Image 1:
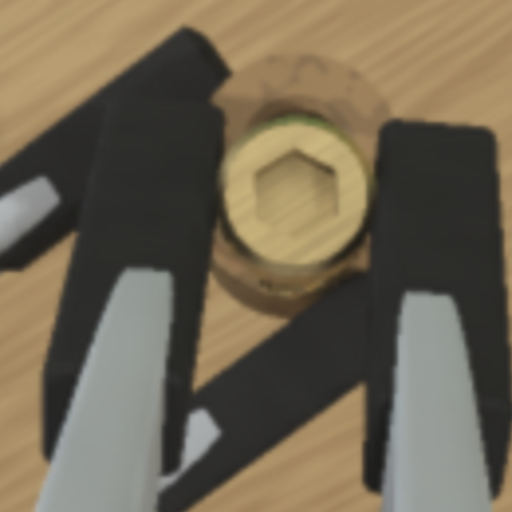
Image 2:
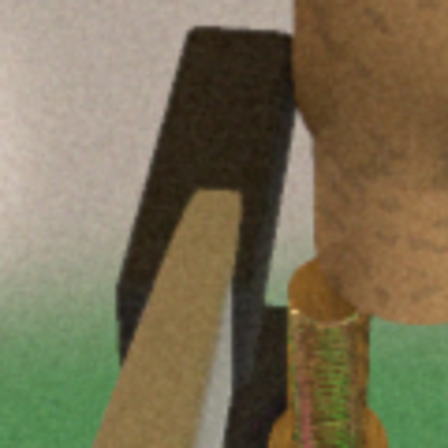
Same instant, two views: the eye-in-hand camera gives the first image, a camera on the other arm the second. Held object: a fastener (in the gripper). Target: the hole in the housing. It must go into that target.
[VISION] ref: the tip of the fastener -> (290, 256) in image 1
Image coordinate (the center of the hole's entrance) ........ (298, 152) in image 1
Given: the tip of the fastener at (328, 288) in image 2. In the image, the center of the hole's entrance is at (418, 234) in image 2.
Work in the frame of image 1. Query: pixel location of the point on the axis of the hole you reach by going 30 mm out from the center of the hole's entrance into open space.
(304, 82)

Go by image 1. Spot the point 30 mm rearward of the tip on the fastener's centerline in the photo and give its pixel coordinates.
(295, 206)

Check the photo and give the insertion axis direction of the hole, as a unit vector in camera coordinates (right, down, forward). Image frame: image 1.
[-0.03, 0.23, 0.97]

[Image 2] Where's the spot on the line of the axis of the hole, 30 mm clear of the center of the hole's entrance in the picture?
(407, 399)

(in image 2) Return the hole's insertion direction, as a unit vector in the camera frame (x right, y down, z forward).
[0.04, -0.68, -0.73]

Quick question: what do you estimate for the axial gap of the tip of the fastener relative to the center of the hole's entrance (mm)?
0.3 mm

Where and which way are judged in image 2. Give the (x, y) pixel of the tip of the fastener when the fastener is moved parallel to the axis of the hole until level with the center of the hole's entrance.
(328, 286)

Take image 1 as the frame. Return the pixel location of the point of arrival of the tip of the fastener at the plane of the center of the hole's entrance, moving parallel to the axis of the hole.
(290, 257)

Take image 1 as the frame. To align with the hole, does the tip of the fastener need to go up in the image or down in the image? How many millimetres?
up, 10.2 mm

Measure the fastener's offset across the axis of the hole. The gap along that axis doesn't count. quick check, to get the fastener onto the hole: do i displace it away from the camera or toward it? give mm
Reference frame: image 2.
away from the camera, 6.1 mm
